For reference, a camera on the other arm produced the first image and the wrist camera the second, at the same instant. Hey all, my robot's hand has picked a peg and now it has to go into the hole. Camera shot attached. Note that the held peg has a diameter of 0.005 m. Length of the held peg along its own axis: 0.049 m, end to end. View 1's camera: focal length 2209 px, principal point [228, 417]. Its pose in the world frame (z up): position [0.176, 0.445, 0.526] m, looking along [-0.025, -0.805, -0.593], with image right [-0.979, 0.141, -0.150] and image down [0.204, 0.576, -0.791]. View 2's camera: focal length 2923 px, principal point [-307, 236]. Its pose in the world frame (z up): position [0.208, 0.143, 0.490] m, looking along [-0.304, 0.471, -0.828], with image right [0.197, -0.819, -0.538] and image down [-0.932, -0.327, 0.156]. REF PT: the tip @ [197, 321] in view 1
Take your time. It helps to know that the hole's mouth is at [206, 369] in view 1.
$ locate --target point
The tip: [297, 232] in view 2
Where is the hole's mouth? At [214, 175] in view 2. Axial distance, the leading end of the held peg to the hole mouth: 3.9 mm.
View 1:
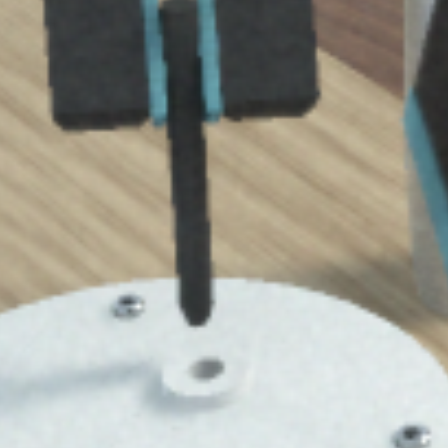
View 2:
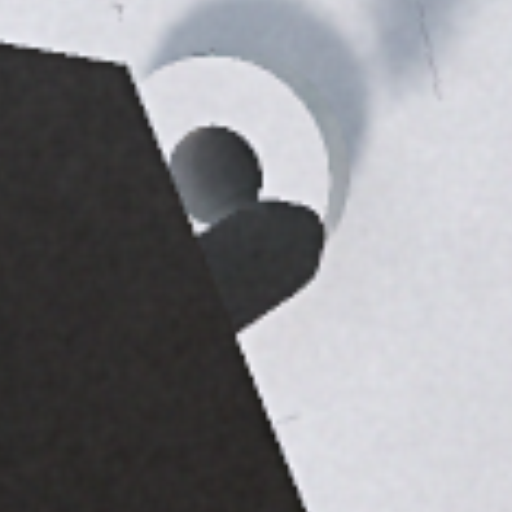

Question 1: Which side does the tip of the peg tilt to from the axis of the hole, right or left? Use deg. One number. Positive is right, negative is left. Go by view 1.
-6
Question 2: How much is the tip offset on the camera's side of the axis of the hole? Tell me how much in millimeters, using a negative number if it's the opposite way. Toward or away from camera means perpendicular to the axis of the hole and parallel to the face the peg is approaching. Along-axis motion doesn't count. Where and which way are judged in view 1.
-6.4
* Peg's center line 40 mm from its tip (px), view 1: [182, 67]
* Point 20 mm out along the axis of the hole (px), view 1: [182, 250]
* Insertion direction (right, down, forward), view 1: [0.15, 0.79, 0.59]
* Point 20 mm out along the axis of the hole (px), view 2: [45, 235]
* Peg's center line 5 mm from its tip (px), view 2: [256, 258]
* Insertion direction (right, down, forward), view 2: [0.54, -0.16, 0.83]
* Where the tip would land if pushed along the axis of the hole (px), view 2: [325, 220]
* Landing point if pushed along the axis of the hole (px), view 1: [201, 344]
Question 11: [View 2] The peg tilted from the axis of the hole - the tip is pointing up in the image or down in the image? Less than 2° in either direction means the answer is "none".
Up
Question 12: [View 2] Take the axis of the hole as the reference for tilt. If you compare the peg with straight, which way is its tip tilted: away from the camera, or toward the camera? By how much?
Toward the camera, 4 degrees
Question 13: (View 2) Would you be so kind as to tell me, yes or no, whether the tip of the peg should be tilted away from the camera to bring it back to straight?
Yes
